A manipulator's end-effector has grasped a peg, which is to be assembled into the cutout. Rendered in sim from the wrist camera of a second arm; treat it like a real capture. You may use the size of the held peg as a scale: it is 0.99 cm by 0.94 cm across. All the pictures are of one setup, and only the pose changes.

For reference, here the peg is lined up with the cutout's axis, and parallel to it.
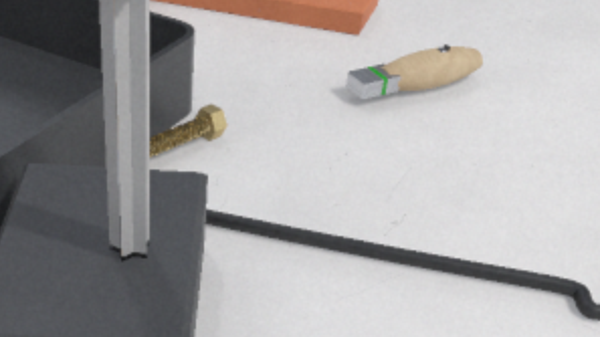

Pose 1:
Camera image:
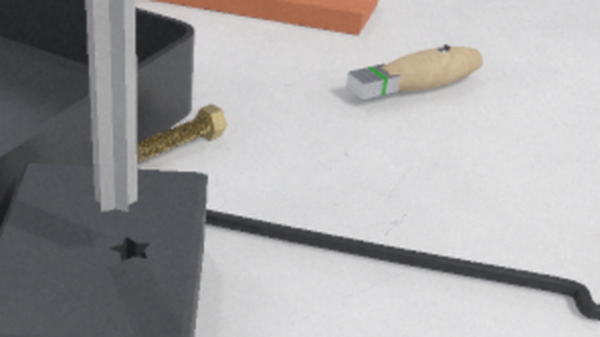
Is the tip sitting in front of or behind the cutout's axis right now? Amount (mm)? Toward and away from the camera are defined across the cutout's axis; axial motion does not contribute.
behind, 0.2 mm

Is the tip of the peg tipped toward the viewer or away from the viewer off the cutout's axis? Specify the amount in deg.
toward, 5°

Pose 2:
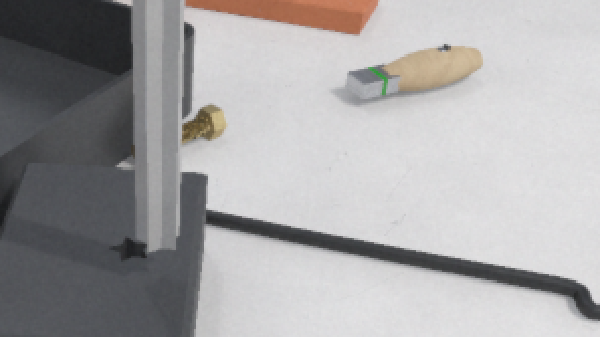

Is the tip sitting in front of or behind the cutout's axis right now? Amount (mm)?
in front, 9.2 mm

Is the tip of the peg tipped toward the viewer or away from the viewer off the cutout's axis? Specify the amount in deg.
away, 1°

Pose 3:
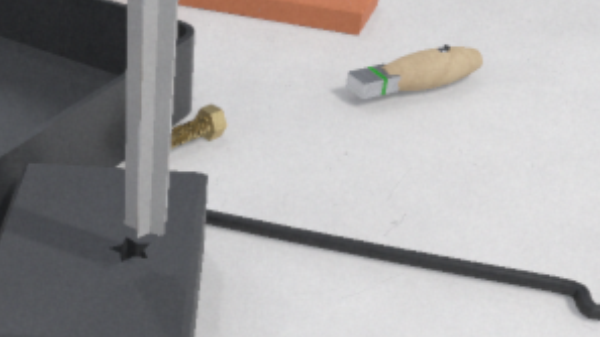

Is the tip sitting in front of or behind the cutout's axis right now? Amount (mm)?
in front, 6.0 mm

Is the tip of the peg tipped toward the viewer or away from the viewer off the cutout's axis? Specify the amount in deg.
toward, 1°

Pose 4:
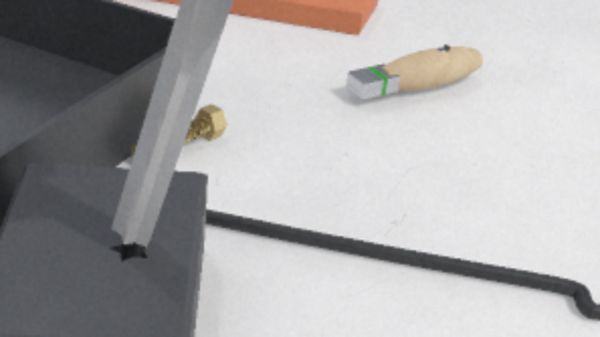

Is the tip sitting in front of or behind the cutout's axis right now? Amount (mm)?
behind, 2.6 mm

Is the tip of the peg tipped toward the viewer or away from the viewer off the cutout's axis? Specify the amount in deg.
away, 2°

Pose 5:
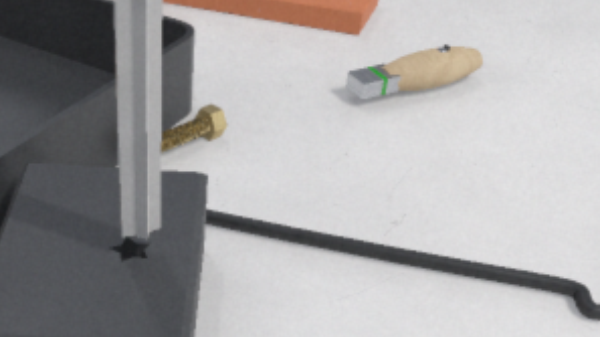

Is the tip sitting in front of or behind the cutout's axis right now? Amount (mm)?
behind, 0.4 mm

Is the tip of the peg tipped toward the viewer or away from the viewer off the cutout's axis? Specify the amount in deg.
toward, 2°

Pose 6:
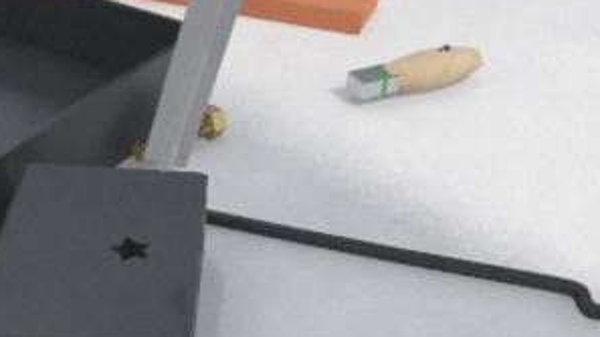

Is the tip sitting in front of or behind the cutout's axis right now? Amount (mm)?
in front, 0.8 mm

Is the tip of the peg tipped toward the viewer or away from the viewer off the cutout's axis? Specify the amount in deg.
away, 3°

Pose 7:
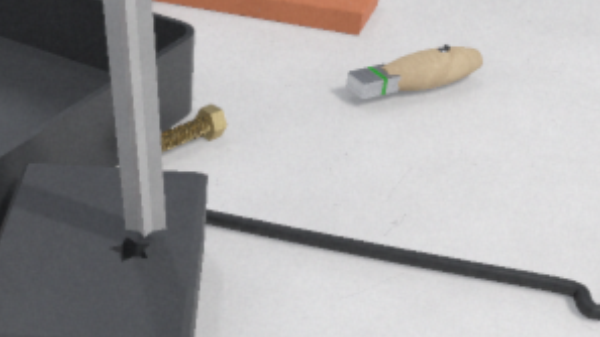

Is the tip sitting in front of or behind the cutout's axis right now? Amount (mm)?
behind, 4.5 mm

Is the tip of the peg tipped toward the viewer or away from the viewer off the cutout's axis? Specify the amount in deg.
toward, 4°
